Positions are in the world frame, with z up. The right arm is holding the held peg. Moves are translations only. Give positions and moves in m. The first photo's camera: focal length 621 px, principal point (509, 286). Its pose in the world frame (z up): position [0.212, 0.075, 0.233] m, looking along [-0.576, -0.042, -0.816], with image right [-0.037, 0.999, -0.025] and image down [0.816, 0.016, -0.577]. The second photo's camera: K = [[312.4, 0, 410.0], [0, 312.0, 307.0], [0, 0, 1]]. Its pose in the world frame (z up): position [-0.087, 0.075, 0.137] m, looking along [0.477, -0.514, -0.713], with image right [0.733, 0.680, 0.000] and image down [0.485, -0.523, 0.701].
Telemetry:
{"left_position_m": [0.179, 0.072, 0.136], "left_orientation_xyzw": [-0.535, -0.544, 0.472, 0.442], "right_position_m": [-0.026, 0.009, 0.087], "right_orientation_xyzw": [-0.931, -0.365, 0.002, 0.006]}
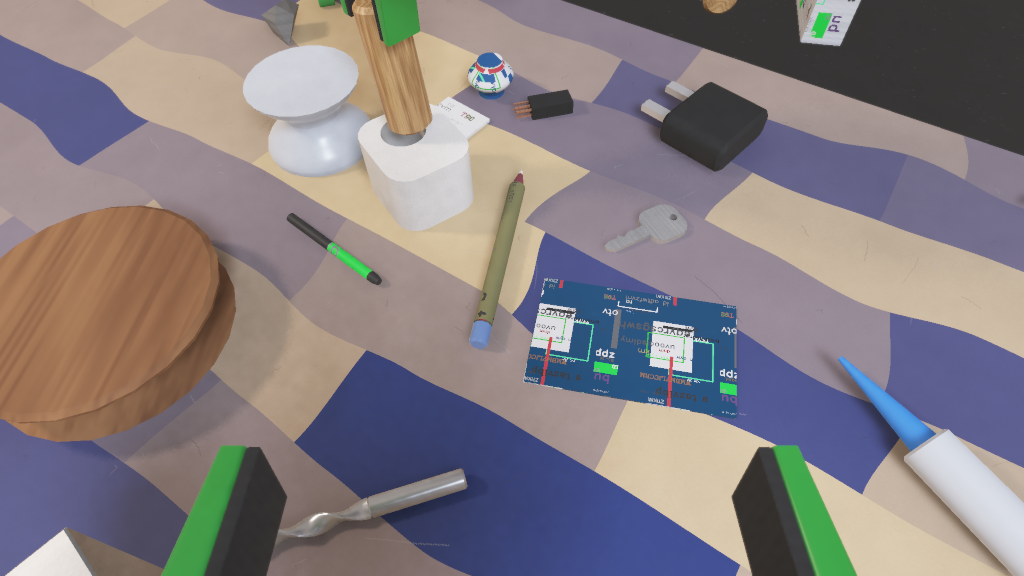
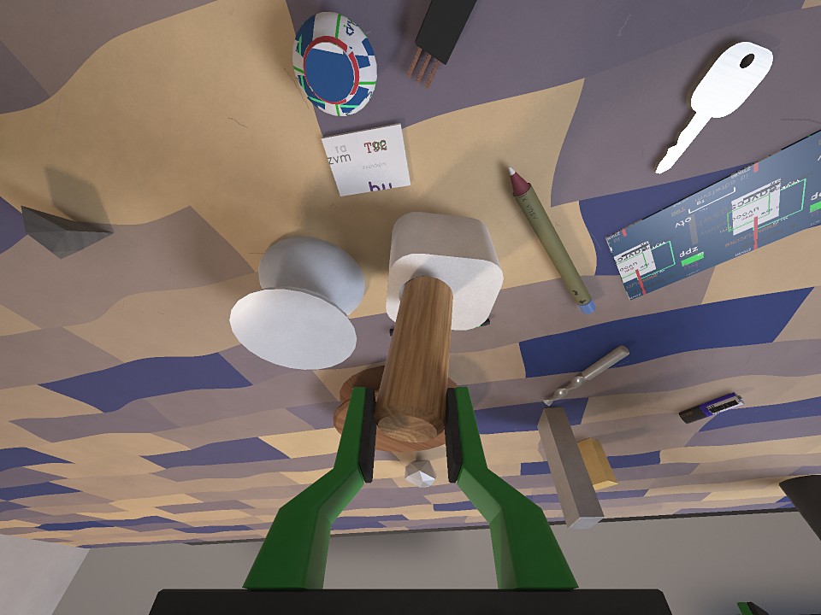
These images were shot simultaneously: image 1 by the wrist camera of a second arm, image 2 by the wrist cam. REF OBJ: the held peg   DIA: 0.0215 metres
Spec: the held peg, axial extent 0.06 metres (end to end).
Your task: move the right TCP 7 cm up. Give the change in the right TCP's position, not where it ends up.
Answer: [0.000, 0.000, 0.070]
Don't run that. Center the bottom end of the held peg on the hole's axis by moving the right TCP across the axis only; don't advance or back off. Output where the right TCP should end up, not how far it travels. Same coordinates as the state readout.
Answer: [-0.025, 0.005, 0.087]
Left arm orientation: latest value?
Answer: [-0.535, -0.544, 0.472, 0.442]
